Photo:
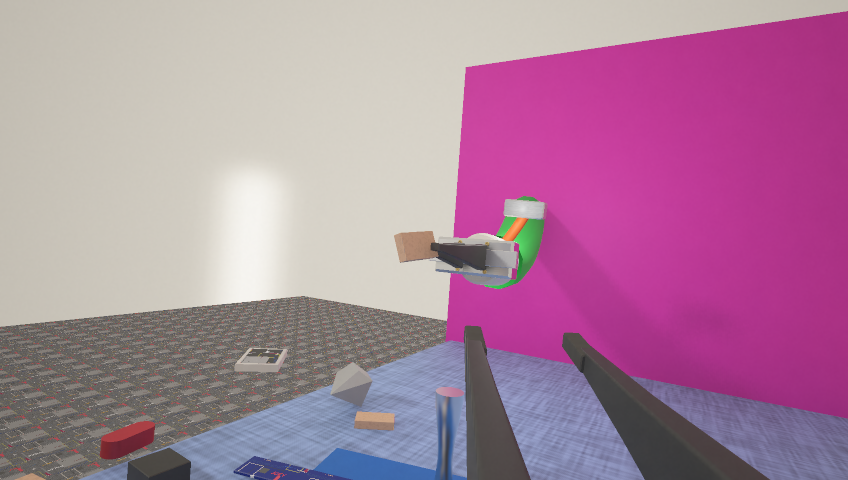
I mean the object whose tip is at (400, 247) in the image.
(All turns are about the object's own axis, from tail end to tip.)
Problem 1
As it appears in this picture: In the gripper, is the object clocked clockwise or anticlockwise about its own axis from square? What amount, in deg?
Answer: anticlockwise, 19°

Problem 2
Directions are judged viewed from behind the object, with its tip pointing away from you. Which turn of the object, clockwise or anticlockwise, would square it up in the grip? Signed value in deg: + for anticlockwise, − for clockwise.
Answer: +19
